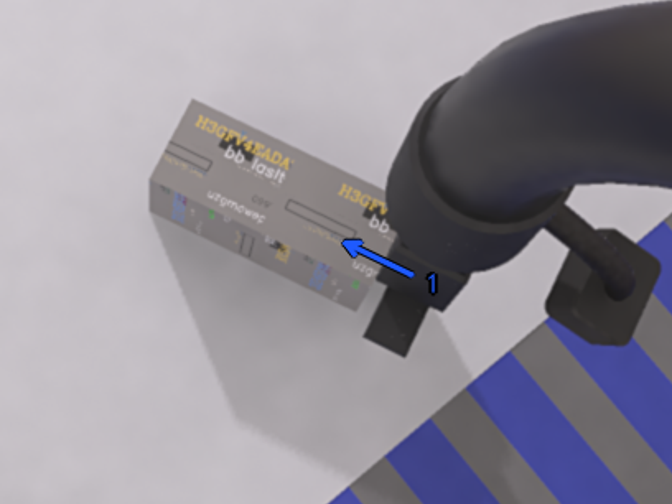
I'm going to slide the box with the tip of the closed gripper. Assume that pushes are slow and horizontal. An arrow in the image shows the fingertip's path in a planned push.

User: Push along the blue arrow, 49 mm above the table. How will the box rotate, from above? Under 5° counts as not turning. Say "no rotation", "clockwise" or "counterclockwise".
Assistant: no rotation
